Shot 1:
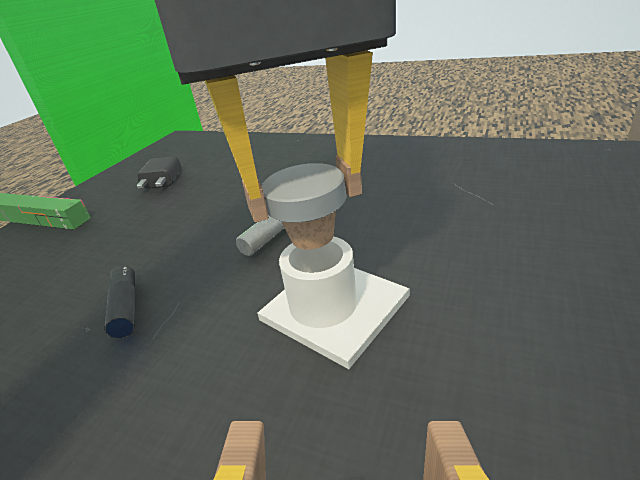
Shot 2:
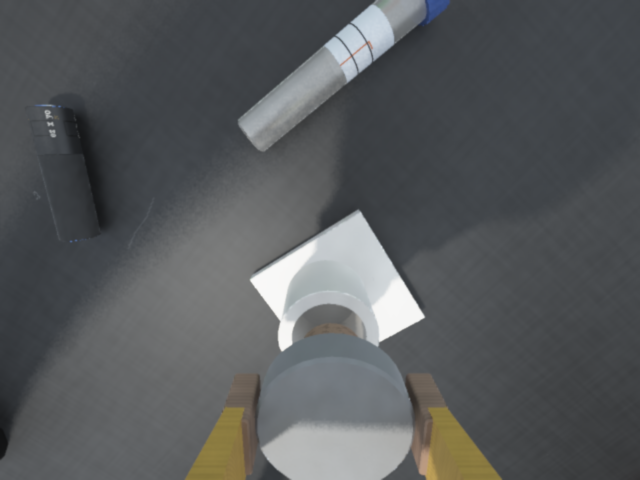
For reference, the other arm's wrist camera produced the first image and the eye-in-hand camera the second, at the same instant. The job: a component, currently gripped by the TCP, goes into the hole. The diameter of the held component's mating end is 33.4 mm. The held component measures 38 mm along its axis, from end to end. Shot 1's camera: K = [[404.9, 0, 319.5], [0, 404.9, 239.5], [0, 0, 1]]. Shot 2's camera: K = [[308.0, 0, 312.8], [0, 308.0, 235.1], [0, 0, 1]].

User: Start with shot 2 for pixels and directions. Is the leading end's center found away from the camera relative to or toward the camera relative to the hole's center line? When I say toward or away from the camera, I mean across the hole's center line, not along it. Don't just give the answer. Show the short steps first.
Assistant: Shot 2: leading end at x=331, y=351, hole at x=329, y=337
Shot 1: leading end at x=312, y=237, hole at x=315, y=255
Let g be the gap along the axis, d the offset away from shot 2's camera, and s the offset to the right in shot 2
s ≈ 0.5 mm
In shot 2 it looks 5.3 mm out along the axis: 0.55 g + 0.83 d = 5.3
In shot 1 it looks 11.1 mm out along the axis: 0.81 g - 0.56 d + 0.18 s = 11.1
Solving: g = 12.3 mm, d = -1.8 mm
Answer: Toward
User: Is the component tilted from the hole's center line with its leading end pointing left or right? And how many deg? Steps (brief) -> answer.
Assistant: Leading end at x=331, y=351
30 mm back along its center line: x=333, y=408
If it were straight, that would be at x=336, y=410
The difference has a component of 2.4 px left
At about 3.19 px/mm, that's 2.4 / 3.19 = 0.8 mm
Its rear end leans asin(0.8 / 30) = 2° that way, so its leading end points right
Answer: Right, 2°
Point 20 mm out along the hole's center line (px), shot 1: x=311, y=228
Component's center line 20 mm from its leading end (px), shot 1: x=307, y=208
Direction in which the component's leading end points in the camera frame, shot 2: [0.03, -0.23, 0.97]
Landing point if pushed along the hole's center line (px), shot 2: x=329, y=334
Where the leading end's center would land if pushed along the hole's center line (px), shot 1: x=315, y=253
